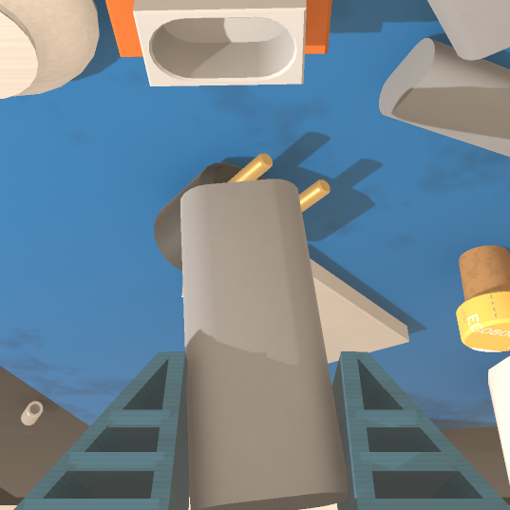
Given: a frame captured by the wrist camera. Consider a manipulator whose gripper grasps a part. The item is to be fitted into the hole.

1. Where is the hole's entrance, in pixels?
(223, 51)
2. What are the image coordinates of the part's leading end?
(239, 198)
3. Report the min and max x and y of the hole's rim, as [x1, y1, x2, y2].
[151, 19, 293, 80]
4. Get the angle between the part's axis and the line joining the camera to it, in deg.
55°
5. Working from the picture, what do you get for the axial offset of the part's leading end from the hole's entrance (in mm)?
17 mm
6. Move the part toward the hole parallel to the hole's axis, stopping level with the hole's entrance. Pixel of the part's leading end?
(241, 129)
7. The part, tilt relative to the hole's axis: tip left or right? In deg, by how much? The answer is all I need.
Left, 6°
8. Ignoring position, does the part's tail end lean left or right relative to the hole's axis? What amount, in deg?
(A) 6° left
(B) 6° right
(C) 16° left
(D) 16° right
B
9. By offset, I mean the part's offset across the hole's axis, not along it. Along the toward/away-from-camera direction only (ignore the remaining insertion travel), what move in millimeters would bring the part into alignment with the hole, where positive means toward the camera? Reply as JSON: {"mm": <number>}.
{"mm": 20}
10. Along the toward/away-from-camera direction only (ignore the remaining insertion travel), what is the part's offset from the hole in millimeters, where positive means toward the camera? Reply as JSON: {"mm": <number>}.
{"mm": -20}
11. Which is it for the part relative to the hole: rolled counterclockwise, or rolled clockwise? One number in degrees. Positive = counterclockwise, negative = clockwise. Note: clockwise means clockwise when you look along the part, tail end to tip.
-1
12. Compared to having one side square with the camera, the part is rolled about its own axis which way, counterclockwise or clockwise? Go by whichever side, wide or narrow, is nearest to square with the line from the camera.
Clockwise
